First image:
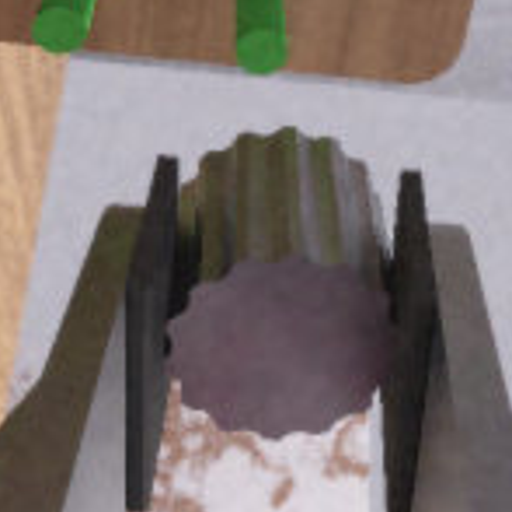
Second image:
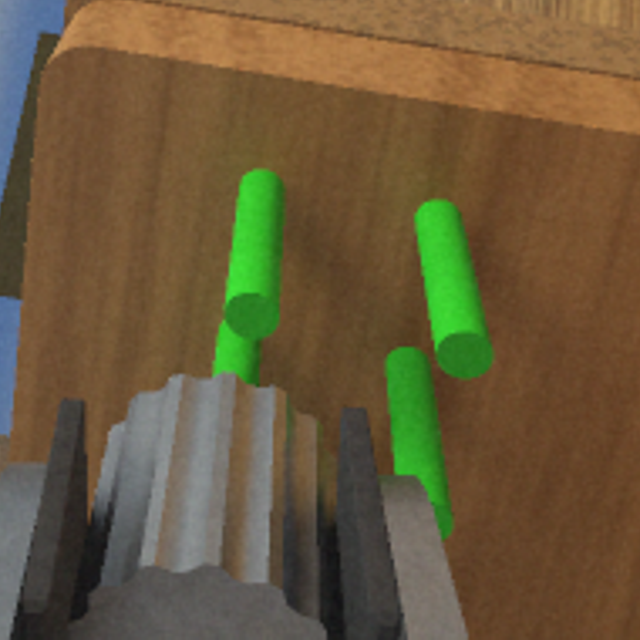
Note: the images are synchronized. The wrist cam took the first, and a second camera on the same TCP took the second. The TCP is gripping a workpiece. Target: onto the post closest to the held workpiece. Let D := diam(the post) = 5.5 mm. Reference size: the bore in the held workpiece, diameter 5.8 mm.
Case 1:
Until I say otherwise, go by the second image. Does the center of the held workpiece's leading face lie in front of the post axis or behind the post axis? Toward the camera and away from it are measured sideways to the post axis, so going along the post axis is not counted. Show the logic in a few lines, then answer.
The second image: leading end at (221, 468), post at (251, 316)
The first image: leading end at (278, 213), post at (261, 52)
Let g be the gap along the axis, d the offset away from the second image's camera, and s the offset to the right in the second image
s ≈ -1.4 mm
In the second image it looks 10.9 mm out along the axis: 0.66 g + 0.75 d + 0.01 s = 10.9
In the first image it looks 13.9 mm out along the axis: 0.53 g - 0.84 d - 0.12 s = 13.9
Solving: g = 20.5 mm, d = -3.4 mm
Final answer: in front
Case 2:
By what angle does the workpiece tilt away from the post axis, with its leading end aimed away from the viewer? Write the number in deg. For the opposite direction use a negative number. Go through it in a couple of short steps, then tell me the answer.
Leading end at (221, 468)
10 mm back along its center line: (208, 596)
If it were straight, that would be at (207, 597)
The difference has a component of 0.6 px toward the viewer
At about 11.17 px/mm, that's 0.6 / 11.17 = 0.1 mm
Its back end leans asin(0.1 / 10) = 1° that way, so its leading end points away from the viewer
Final answer: 1
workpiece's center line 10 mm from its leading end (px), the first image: (282, 300)
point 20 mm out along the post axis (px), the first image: (267, 176)
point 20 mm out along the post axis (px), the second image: (235, 499)
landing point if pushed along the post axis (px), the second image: (240, 285)
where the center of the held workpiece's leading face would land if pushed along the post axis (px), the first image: (271, 81)
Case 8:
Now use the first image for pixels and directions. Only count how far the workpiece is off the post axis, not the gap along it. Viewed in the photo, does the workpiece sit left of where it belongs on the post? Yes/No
No
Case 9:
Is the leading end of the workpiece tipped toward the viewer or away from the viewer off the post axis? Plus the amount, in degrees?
0 degrees
